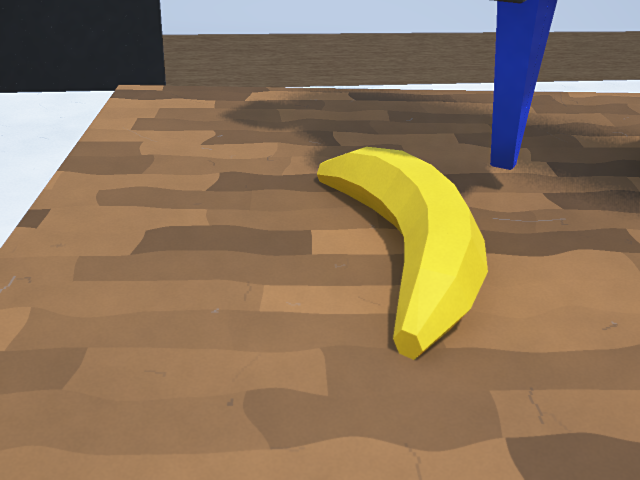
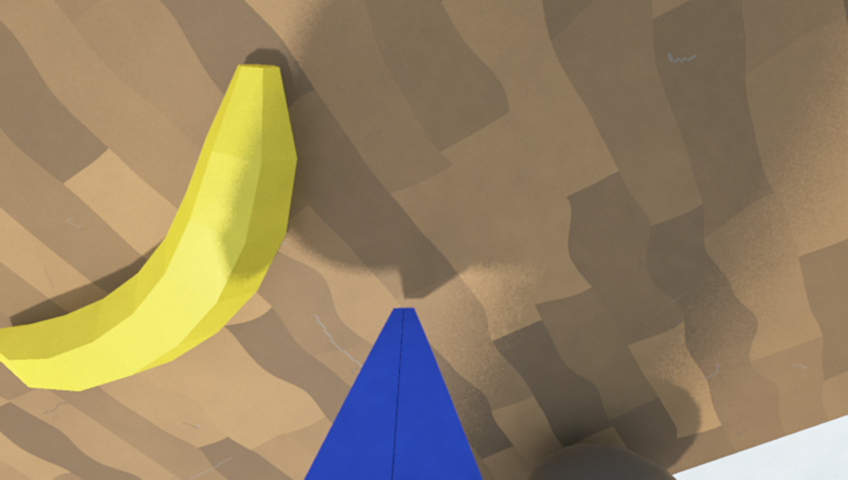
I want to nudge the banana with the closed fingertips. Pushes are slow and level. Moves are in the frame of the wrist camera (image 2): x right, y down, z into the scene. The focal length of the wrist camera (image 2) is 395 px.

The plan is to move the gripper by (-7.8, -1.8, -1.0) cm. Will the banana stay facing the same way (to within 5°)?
No

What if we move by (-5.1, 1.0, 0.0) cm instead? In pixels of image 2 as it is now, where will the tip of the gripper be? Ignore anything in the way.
(233, 351)

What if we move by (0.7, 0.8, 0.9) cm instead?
(427, 337)
